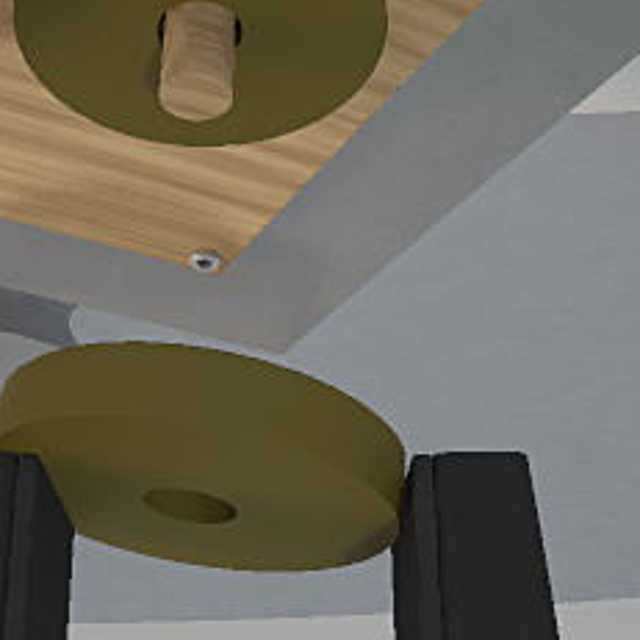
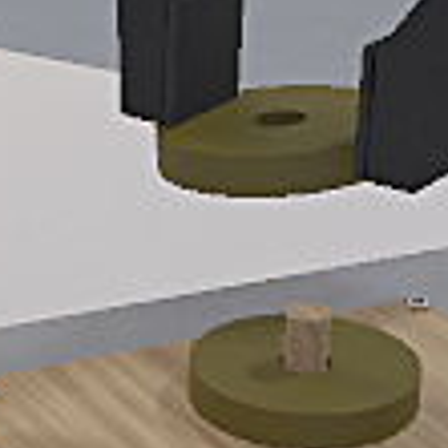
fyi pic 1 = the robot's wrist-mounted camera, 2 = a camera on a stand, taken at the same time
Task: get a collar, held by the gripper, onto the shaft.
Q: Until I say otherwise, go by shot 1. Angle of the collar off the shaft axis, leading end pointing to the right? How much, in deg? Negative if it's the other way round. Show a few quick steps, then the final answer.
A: Leading end at (201, 440)
10 mm back along its center line: (186, 527)
If it were straight, that would be at (199, 528)
The difference has a component of 13.6 px to the left
At about 9.54 px/mm, that's 13.6 / 9.54 = 1.4 mm
Its tail end leans asin(1.4 / 10) = 8° that way, so its leading end points to the right
Final answer: +8
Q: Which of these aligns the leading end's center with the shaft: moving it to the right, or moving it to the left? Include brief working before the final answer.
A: Leading end at (201, 440), shaft at (195, 97)
Gap along the axis ≈ 35.4 mm
Pushed straight on, it lands at (210, 176)
Its miss has a component of 18.4 px to the right
Scale that way ≈ 8.48 px/mm
Offset = 18.4 / 8.48 = 2.2 mm
Final answer: left
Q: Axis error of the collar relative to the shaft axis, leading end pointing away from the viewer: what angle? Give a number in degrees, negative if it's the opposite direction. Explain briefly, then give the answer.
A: If it were straight, the collar would be seen about 67° from end-on
It's seen about 68° from end-on
Its tail end leans 68 - 67 = 1° away from the viewer, so its leading end points toward the viewer
Final answer: -1
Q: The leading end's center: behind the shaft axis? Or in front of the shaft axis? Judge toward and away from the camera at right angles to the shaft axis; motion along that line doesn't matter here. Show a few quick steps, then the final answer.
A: Shot 1: leading end at (201, 440), shaft at (195, 97)
Shot 2: leading end at (281, 159), shaft at (308, 311)
Let g be the gap along the axis, d the offset away from shot 1's camera, and s the offset to the right in shot 1
s ≈ 2.2 mm
In shot 1 it looks 36.5 mm out along the axis: 0.75 g + 0.66 d - 0.01 s = 36.5
In shot 2 it looks 26.7 mm out along the axis: 0.91 g - 0.34 d - 0.23 s = 26.7
Solving: g = 35.5 mm, d = 15.0 mm
Final answer: behind
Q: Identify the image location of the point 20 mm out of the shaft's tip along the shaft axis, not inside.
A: (188, 243)
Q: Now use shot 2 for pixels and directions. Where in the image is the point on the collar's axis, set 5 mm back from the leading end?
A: (279, 133)
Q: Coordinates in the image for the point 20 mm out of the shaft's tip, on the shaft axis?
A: (315, 213)
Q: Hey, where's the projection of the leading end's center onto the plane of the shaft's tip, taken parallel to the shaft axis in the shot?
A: (270, 339)
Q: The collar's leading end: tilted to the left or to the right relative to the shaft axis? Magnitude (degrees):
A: right, 7°
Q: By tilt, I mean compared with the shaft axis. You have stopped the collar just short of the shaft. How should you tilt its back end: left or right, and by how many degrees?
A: Right, 7°
